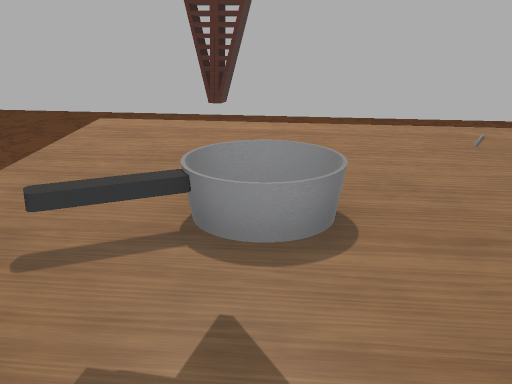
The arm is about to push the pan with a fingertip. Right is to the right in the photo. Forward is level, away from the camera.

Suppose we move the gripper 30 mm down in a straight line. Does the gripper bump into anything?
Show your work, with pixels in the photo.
Path of the gripper's tip: [217, 102] to [218, 146]
Height above the table: 116 mm to 85 mm
Nothing is in the way.
Answer: No
